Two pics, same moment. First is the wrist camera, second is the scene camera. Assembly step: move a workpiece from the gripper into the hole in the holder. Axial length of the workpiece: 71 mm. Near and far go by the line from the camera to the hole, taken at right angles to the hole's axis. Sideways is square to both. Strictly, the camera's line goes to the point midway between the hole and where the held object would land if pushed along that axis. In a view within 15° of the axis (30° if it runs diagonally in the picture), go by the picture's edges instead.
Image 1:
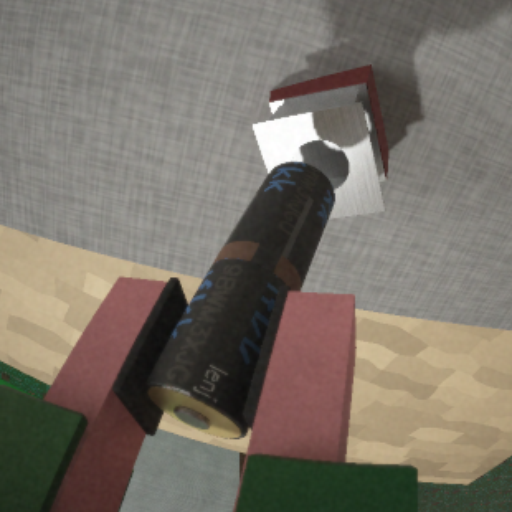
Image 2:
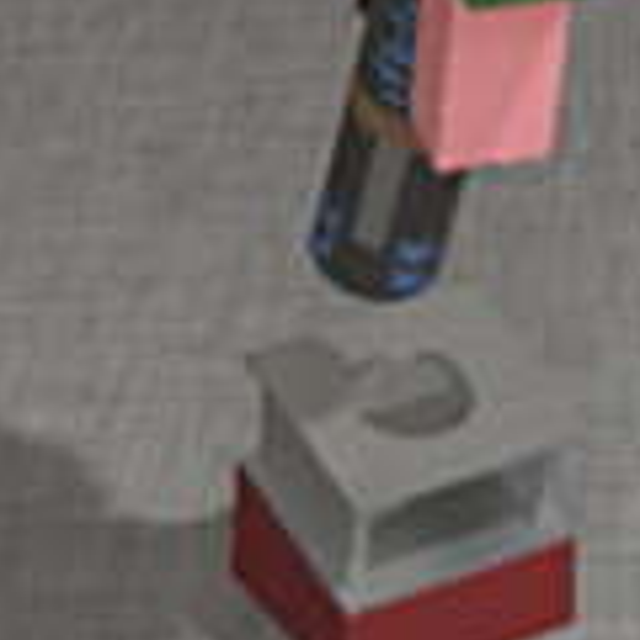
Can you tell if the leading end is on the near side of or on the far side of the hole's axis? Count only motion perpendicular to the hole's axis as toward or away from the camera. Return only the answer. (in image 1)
Near side
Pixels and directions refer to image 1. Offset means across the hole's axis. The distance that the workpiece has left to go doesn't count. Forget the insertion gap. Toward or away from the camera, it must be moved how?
Away from the camera
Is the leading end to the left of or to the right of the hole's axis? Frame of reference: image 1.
Left
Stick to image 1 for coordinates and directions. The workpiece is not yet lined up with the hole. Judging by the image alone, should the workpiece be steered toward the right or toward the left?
Toward the right
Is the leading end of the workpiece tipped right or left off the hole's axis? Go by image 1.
Right
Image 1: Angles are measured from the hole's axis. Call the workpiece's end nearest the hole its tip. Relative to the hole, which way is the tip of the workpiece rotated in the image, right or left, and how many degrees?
Right, 5.0 degrees
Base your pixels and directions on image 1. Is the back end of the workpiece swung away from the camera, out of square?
Yes
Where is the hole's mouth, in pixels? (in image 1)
[320, 166]
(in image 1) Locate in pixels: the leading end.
[300, 191]
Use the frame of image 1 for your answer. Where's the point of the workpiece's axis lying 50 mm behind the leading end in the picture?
[231, 332]
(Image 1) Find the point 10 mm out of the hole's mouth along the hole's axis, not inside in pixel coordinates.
[315, 180]
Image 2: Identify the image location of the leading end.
[374, 254]
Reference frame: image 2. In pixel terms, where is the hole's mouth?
[410, 392]
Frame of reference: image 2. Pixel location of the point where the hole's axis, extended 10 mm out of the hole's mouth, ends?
[415, 348]
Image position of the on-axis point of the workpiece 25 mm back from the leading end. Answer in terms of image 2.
[406, 141]
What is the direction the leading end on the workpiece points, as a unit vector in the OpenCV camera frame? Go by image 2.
[-0.17, 0.51, 0.84]
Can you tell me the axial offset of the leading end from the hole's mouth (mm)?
32.3 mm
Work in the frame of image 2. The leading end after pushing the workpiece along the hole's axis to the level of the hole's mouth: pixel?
[362, 403]
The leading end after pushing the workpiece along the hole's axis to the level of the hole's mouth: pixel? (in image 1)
[317, 145]
